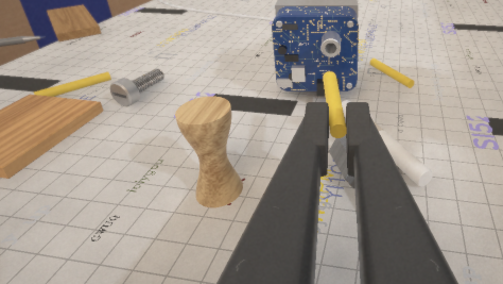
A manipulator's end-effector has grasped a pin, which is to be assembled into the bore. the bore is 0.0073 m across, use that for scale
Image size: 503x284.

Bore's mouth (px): (330, 48)
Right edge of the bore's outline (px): (336, 48)
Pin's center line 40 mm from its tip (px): (336, 120)
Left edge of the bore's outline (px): (324, 48)
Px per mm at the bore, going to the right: 1.6
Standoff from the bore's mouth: 38.8 mm
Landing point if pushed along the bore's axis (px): (330, 48)
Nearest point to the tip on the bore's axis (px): (329, 77)

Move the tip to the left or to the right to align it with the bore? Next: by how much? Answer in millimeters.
0.0 mm

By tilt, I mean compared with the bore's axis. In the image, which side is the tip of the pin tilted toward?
Left
